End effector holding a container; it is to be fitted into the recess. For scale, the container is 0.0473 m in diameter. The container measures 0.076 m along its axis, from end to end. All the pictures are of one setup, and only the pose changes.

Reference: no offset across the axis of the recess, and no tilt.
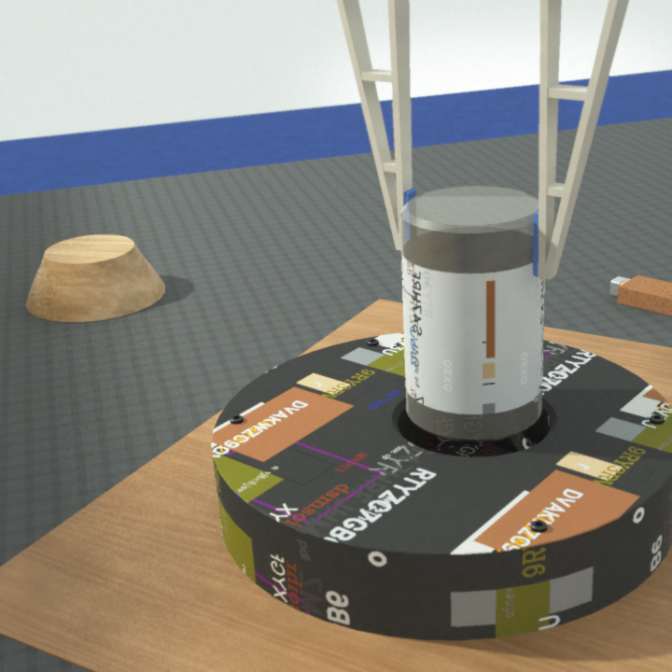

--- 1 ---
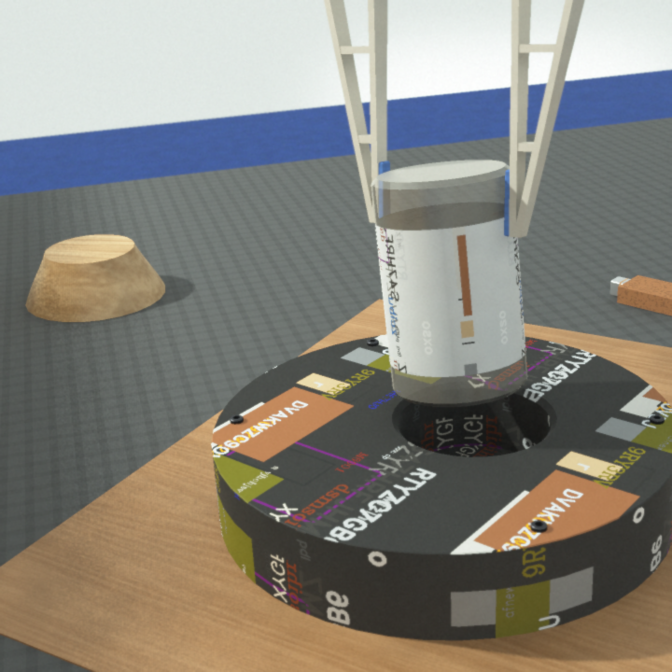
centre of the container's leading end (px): (460, 386)
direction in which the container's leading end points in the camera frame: [0.11, 0.96, 0.27]

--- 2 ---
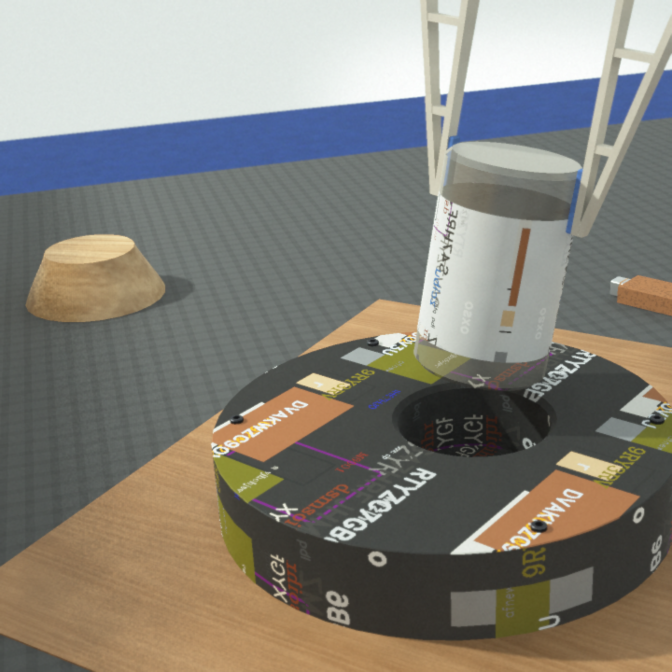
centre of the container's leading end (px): (478, 365)
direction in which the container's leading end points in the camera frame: [-0.12, 0.93, 0.36]

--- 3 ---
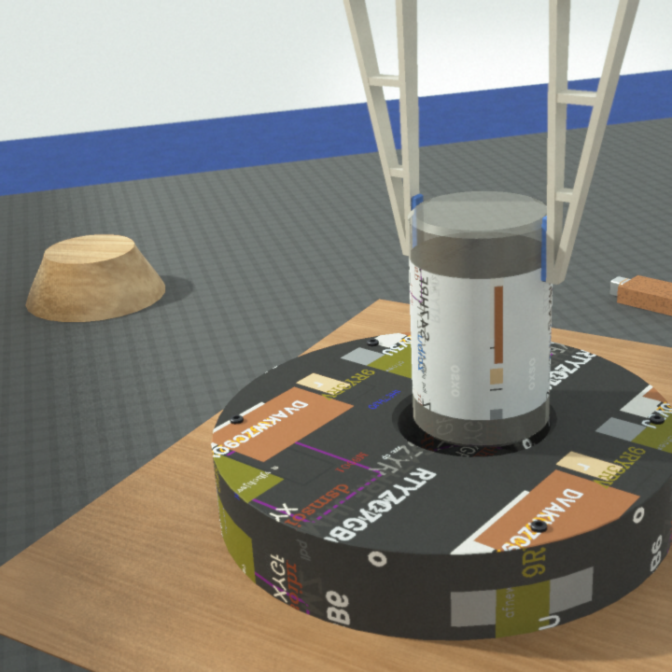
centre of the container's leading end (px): (480, 417)
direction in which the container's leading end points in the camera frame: [0.05, 0.92, 0.39]

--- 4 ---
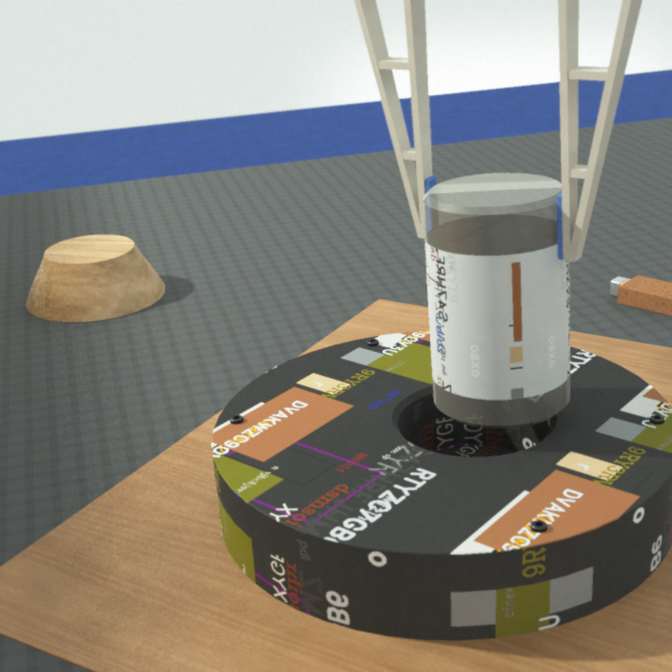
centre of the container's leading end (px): (501, 401)
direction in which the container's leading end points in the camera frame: [0.08, 0.93, 0.36]

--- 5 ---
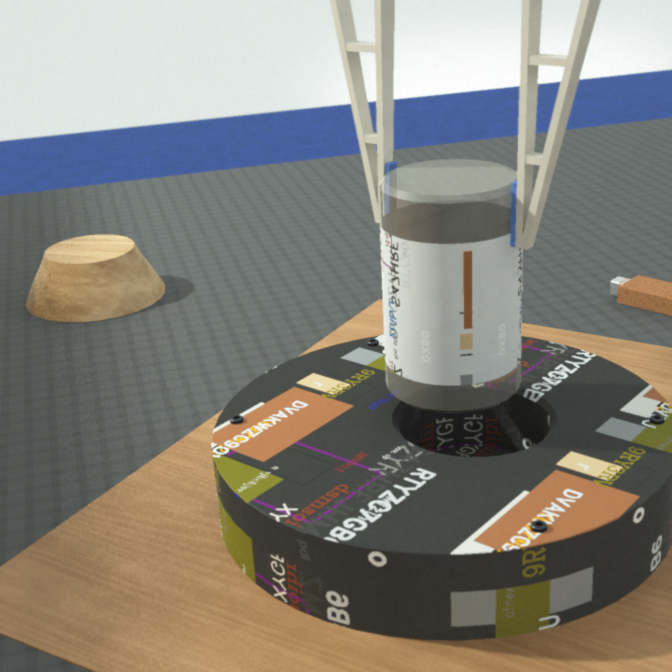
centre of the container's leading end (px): (453, 385)
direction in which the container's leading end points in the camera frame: [0.05, 0.92, 0.40]
